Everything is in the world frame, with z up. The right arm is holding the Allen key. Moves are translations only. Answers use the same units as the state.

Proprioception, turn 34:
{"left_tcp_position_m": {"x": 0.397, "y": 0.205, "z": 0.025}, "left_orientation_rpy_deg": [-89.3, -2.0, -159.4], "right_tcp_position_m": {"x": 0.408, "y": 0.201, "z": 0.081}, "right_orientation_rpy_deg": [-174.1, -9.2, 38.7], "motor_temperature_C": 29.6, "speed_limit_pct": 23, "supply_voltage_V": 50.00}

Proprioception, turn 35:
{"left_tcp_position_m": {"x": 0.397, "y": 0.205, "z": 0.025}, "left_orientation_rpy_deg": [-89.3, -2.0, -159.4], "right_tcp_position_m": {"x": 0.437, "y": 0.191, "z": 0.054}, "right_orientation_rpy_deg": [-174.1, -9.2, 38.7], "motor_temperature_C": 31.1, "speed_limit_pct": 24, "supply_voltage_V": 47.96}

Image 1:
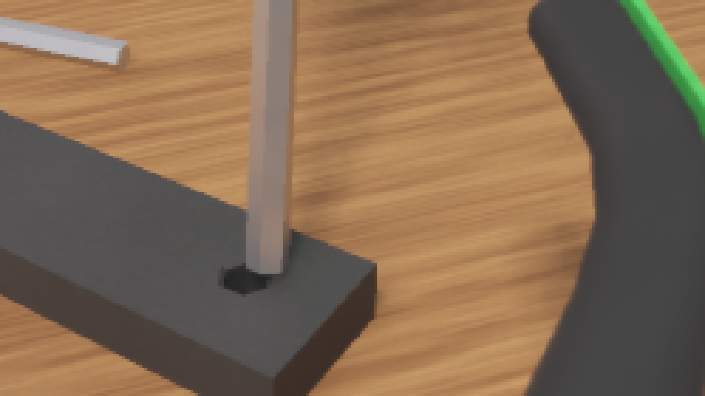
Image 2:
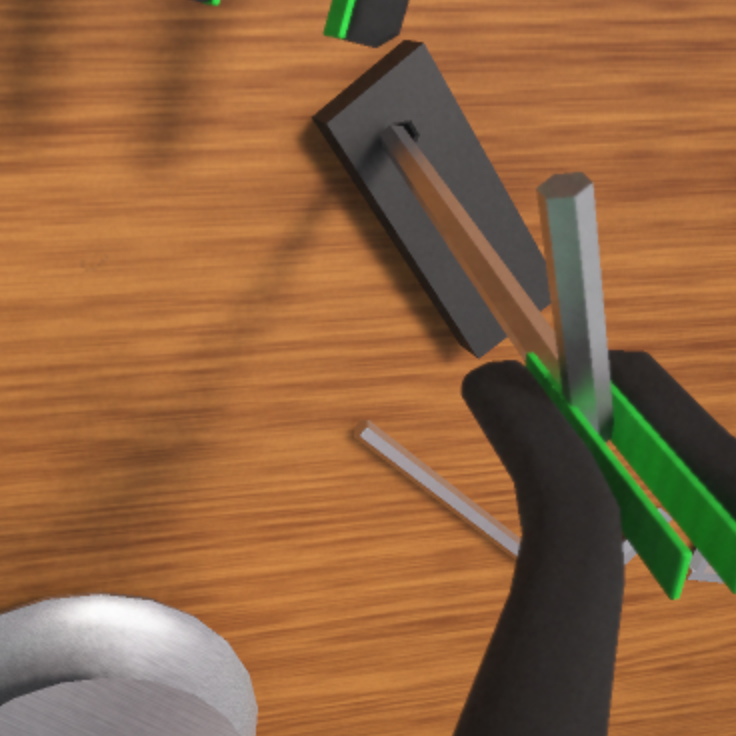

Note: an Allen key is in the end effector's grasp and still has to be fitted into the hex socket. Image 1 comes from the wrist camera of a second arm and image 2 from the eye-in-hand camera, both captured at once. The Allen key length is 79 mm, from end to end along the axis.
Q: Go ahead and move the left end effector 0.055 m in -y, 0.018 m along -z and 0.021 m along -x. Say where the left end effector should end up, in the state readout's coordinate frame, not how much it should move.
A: {"x": 0.376, "y": 0.150, "z": 0.007}
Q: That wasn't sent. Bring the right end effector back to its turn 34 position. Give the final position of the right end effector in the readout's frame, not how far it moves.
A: {"x": 0.408, "y": 0.201, "z": 0.081}
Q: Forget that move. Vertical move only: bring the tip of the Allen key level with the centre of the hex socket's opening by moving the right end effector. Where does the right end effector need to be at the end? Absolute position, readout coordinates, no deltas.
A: {"x": 0.437, "y": 0.191, "z": 0.053}
